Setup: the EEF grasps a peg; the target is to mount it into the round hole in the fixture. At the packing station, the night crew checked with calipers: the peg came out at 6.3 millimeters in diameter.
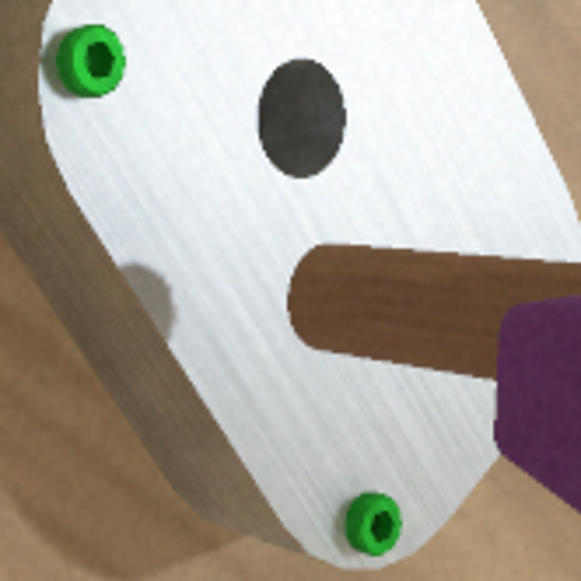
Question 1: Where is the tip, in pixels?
(326,296)

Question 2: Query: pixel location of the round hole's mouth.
(302,118)

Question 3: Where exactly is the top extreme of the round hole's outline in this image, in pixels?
(304,57)

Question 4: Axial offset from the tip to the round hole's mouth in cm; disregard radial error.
0.7 cm

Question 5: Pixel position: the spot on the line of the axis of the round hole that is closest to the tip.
(396,113)

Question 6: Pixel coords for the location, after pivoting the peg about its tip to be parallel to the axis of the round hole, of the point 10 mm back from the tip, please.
(477,312)

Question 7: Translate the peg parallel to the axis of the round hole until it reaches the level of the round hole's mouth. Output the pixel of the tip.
(235,287)

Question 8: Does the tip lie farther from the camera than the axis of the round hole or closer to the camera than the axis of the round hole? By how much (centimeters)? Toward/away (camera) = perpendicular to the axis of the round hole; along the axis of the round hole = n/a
Closer, 0.5 cm

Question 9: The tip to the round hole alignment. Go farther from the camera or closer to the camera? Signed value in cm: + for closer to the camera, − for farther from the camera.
-0.5

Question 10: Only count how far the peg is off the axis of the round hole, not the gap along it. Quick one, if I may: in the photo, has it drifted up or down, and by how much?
Down, 11 mm

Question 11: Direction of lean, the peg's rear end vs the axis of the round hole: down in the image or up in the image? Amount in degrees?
Down, 1 degree

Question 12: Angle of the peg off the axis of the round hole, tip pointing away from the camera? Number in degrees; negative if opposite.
-3
